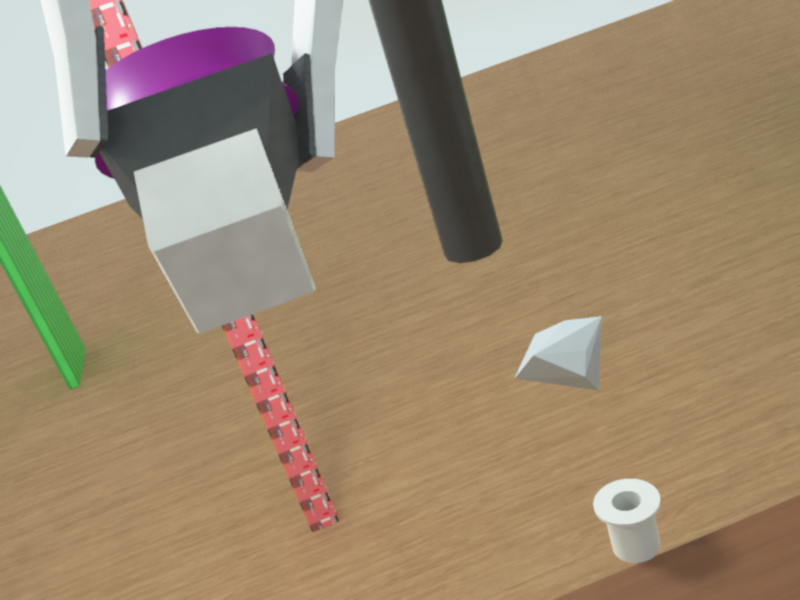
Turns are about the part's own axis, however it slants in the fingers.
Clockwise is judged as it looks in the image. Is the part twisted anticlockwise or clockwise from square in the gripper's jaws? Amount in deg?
Anticlockwise, 31°
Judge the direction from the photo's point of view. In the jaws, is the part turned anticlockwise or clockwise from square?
Anticlockwise
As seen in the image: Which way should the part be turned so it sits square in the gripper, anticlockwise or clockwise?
Clockwise
